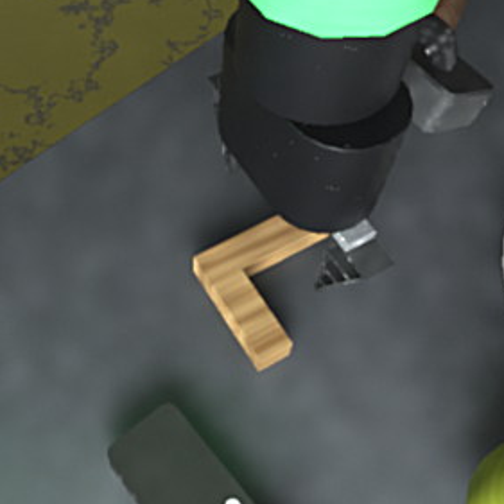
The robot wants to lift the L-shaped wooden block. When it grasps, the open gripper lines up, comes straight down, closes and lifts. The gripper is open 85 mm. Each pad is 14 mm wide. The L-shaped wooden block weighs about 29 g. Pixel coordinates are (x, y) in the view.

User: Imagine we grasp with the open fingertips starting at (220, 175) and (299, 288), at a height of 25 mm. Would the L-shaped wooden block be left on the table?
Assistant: Yes
